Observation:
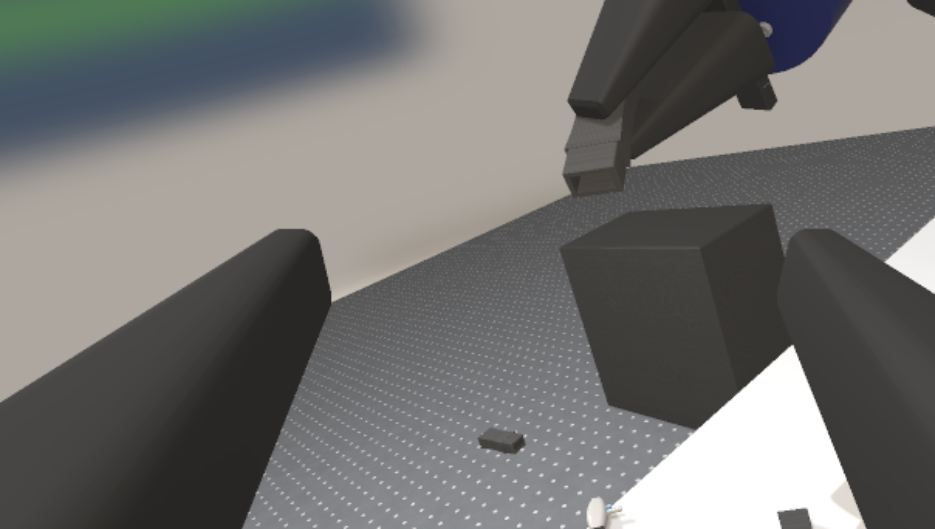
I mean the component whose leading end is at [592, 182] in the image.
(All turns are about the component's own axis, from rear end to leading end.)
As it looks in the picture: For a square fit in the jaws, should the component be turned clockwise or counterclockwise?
counterclockwise
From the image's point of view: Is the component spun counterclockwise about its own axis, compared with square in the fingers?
no
